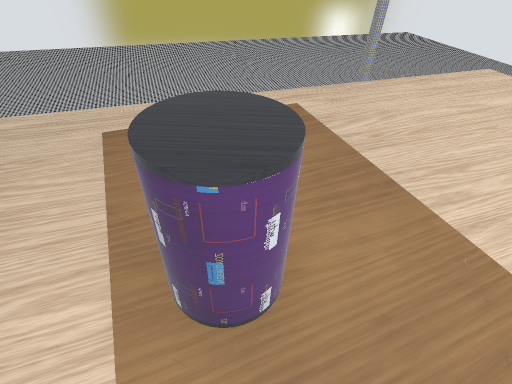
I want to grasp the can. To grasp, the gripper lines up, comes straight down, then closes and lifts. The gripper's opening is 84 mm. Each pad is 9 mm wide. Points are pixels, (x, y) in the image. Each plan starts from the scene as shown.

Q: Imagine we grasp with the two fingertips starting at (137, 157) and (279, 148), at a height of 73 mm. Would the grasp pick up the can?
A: No.

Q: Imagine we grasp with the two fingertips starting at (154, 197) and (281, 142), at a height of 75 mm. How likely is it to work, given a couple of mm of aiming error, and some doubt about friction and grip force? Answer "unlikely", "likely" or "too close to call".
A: unlikely

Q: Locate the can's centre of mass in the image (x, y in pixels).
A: (224, 214)
